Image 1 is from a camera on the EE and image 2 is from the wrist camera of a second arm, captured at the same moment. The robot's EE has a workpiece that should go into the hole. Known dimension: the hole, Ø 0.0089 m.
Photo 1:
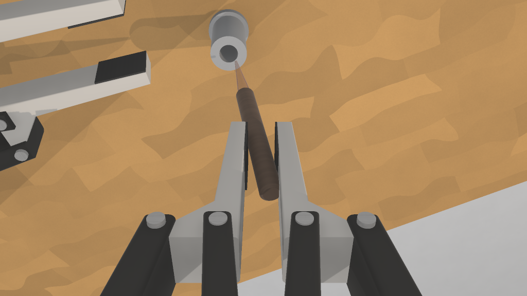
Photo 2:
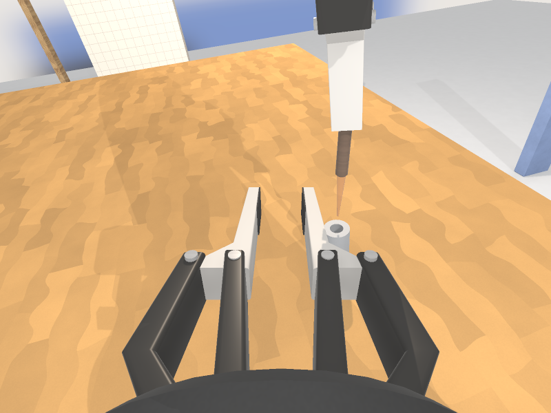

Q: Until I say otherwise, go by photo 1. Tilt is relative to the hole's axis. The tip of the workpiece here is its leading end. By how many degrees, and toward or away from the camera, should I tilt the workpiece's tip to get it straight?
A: 3.4 degrees, away from the camera.
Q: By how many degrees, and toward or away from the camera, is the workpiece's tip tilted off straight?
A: 3.4 degrees, toward the camera.
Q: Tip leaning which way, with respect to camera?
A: Toward the camera.
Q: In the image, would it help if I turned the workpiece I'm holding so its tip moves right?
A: Yes
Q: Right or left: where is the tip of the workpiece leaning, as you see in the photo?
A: left
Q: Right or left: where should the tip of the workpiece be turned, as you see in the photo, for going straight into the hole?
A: right
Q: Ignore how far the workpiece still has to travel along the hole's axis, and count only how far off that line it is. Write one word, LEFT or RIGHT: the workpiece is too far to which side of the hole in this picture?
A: RIGHT
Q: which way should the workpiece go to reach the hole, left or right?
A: left
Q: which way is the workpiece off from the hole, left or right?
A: right
